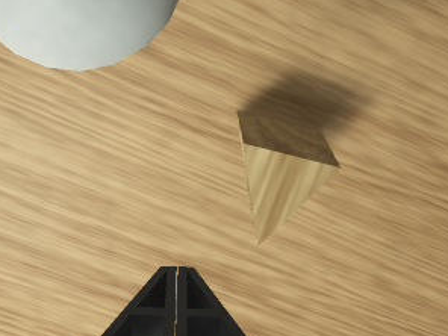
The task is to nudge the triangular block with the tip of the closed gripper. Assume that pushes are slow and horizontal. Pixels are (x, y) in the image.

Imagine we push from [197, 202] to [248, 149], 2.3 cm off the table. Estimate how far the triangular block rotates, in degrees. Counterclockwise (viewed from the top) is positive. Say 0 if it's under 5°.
-24
